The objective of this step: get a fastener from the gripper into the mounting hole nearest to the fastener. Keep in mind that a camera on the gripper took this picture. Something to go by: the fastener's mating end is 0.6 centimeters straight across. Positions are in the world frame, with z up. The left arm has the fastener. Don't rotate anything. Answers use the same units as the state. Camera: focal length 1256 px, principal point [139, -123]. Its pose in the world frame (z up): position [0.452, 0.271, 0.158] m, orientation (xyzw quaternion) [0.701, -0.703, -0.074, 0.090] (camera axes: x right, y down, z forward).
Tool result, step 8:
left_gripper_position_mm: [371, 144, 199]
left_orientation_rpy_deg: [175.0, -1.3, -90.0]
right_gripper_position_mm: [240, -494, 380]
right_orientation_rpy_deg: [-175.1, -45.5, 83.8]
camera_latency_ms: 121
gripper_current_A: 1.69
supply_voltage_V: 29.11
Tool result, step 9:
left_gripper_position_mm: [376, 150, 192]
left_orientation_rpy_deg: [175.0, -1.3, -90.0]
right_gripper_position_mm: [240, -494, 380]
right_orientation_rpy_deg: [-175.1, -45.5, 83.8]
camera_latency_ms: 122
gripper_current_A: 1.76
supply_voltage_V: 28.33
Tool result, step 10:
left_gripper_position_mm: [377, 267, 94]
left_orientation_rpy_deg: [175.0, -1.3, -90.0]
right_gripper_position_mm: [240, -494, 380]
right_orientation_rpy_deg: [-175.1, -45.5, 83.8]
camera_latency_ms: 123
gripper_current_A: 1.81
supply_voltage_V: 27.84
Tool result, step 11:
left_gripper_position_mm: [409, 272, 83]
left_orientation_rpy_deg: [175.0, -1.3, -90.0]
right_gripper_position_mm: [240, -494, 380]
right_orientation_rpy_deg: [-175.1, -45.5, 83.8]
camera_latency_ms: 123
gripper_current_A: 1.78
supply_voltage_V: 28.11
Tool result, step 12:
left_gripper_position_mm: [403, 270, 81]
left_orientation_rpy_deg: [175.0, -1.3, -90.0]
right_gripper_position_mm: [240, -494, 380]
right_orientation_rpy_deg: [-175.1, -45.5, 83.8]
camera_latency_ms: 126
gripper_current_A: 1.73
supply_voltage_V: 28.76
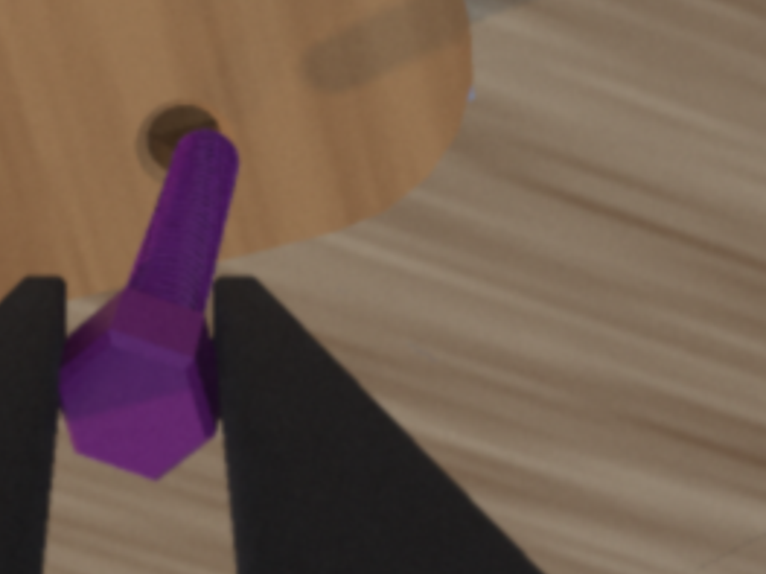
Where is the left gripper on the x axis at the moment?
403
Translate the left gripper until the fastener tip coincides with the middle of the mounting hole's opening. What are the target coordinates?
[401, 271, 73]
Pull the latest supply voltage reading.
28.76 V
